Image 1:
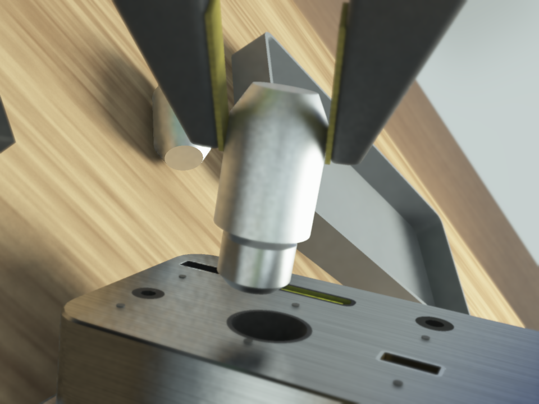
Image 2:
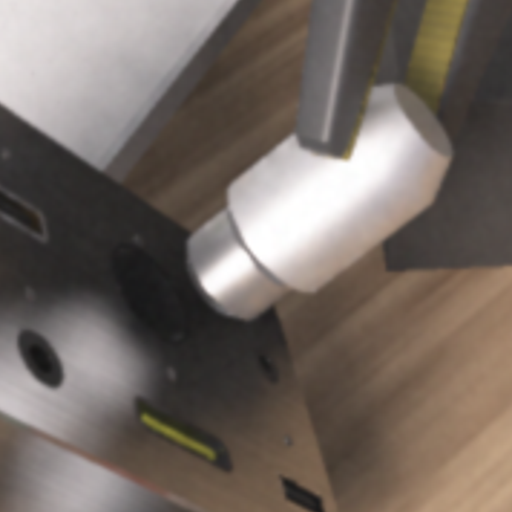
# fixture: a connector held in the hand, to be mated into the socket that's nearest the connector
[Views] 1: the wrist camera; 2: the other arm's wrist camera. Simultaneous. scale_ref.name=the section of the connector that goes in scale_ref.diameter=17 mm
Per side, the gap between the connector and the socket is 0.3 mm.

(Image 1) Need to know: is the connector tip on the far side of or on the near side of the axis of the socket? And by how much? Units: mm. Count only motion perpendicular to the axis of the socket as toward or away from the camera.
2.9 mm to the far side

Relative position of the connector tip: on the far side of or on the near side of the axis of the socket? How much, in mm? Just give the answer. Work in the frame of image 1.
2.9 mm to the far side

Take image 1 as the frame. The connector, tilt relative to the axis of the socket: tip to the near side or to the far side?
far side

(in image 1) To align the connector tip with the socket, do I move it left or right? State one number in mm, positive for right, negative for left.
5.1

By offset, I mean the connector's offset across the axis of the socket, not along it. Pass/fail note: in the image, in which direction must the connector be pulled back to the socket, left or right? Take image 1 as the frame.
Right

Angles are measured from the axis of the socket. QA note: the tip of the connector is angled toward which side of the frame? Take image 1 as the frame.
Left

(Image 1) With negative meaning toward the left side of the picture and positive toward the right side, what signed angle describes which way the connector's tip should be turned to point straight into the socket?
+3°
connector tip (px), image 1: [252, 283]
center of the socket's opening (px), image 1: [269, 325]
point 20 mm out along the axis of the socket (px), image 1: [279, 241]
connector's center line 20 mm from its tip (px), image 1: [266, 201]
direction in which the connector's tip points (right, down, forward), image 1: [-0.16, 0.95, 0.25]
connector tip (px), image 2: [212, 284]
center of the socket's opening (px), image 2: [150, 293]
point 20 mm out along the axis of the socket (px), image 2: [245, 230]
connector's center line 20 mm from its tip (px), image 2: [302, 214]
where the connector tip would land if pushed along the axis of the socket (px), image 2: [173, 311]
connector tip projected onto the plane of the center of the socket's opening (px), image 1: [248, 318]
